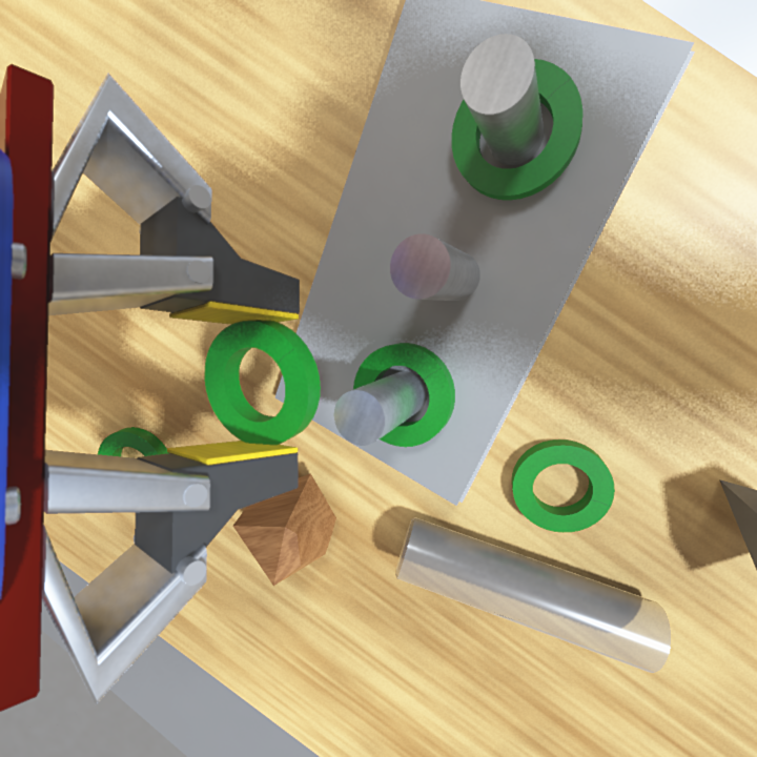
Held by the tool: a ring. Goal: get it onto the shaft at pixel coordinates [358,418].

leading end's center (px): x=267, y=380
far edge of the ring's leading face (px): x=225, y=398
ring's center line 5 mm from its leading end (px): x=255, y=384
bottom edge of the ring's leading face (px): x=290, y=438
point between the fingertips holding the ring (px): x=274, y=382
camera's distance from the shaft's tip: 10.9 cm
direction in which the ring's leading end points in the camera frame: [0.40, -0.18, 0.90]
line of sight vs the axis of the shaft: 30°
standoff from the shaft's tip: 3 mm
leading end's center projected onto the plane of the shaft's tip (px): x=274, y=379
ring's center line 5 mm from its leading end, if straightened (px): x=255, y=384
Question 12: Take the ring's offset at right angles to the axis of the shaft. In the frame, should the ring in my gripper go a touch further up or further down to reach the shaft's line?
down
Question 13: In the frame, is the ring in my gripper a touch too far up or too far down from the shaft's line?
up
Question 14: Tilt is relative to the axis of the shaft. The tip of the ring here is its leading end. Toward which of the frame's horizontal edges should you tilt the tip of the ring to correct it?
Toward the bottom edge
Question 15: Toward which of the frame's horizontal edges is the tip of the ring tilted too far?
Toward the top edge
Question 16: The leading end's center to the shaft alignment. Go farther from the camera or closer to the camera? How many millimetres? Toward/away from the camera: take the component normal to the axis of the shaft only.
closer, 20 mm
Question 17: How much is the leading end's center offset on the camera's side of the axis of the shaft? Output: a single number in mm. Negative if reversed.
-20
